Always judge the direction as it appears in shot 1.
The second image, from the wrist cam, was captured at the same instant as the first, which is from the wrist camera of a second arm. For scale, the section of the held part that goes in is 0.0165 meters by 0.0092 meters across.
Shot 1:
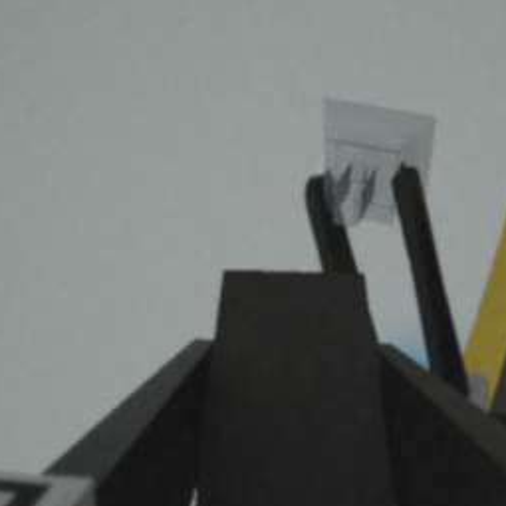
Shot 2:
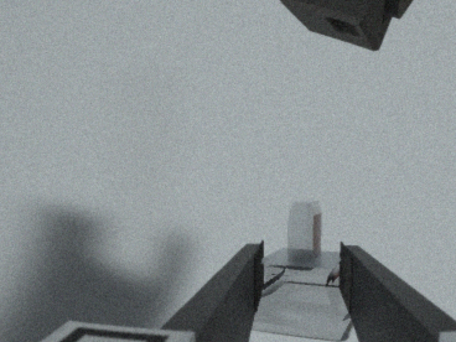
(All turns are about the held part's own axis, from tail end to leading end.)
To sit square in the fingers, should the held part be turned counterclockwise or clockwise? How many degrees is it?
17° counterclockwise
